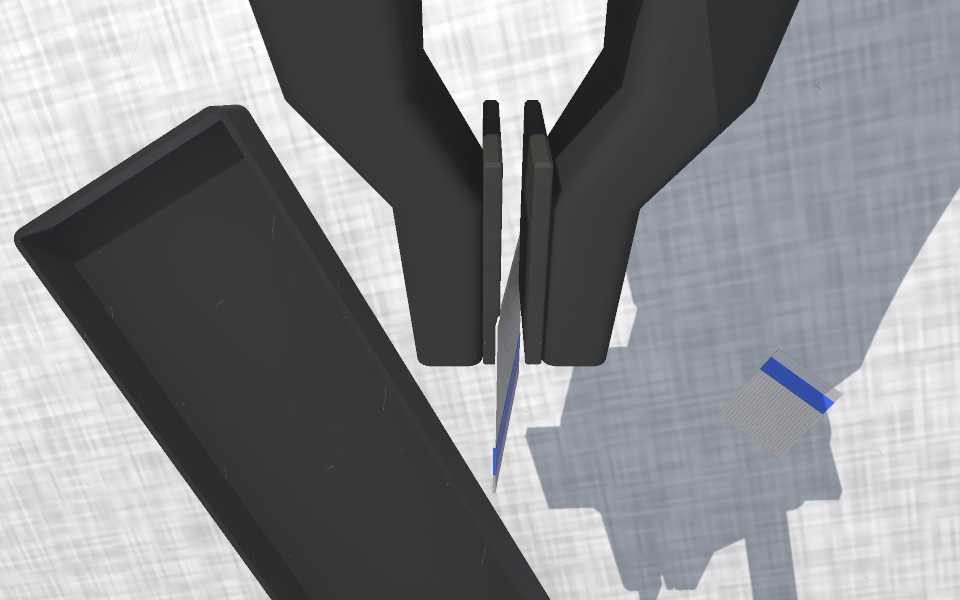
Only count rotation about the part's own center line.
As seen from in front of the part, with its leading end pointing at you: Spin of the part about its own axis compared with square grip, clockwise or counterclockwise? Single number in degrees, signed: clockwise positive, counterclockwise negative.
-10
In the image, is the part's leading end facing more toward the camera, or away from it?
away
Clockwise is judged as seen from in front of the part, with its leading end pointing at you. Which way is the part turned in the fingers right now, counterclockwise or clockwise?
counterclockwise
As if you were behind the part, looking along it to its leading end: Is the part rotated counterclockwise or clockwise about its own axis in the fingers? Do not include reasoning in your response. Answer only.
clockwise
